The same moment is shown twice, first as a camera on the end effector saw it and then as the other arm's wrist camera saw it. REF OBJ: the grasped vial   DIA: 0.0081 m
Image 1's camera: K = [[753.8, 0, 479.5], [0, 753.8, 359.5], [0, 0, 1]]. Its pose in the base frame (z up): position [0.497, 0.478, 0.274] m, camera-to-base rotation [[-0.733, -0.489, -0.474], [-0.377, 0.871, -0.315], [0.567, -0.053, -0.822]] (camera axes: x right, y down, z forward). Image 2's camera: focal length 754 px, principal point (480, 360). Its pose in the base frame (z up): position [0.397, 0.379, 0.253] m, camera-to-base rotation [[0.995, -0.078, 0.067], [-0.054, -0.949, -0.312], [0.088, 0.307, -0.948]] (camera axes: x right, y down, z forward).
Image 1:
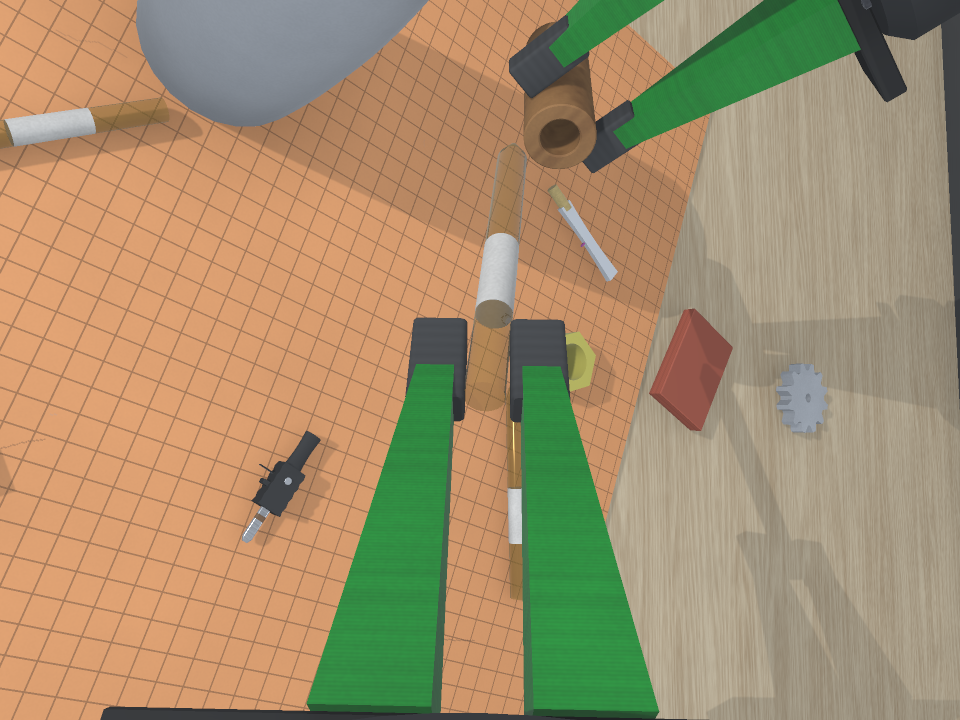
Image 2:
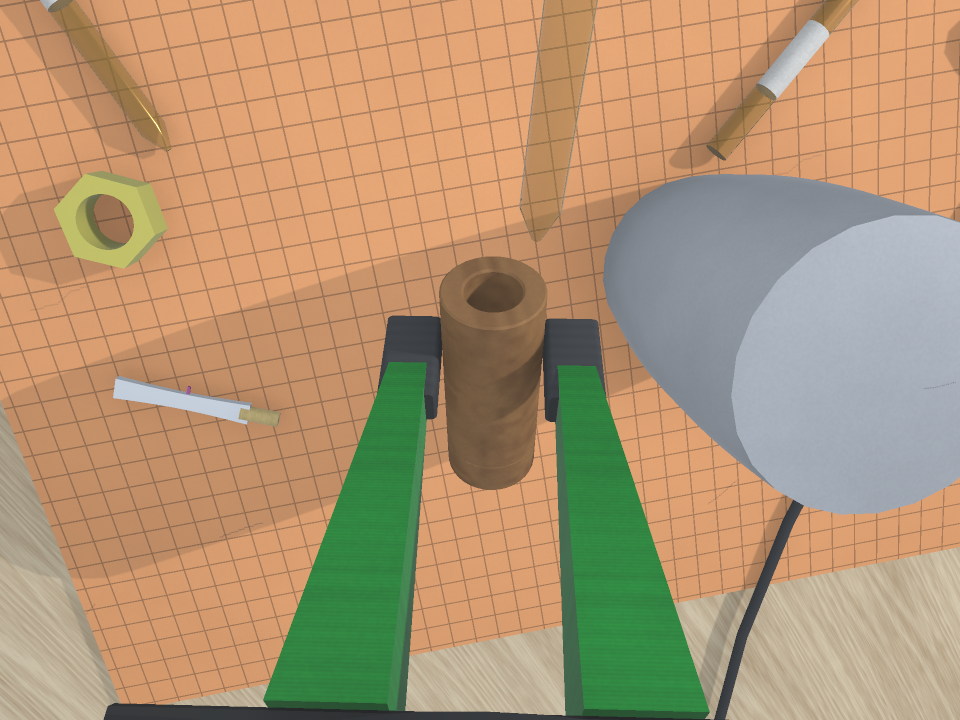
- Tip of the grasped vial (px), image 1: (513, 146)
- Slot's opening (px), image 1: (560, 138)
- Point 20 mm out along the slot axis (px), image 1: (561, 178)
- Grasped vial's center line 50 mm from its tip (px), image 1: (501, 252)
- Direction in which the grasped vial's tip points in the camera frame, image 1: [0.09, -0.70, 0.71]
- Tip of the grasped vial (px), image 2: (536, 238)
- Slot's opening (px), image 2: (493, 290)
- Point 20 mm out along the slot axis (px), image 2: (494, 203)
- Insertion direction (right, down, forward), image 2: [0.00, 0.67, 0.74]
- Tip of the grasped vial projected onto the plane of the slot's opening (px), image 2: (535, 256)
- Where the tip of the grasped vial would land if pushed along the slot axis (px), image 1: (513, 137)
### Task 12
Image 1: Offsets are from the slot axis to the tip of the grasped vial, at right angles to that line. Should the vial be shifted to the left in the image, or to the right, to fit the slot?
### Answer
It should be shifted to the right.
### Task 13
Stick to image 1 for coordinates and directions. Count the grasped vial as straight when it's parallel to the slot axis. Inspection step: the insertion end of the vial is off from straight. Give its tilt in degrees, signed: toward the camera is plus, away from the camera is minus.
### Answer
-3°
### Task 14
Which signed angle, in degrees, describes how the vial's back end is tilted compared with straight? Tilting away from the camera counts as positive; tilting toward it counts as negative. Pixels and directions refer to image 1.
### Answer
-3°
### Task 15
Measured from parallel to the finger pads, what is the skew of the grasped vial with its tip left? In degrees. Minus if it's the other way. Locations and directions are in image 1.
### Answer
-4
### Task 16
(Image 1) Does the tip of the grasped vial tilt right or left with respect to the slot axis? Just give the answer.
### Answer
Right
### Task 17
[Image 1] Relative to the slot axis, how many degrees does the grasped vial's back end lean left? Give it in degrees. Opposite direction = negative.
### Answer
2
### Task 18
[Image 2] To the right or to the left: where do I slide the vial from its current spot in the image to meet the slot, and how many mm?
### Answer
To the left, 8 mm
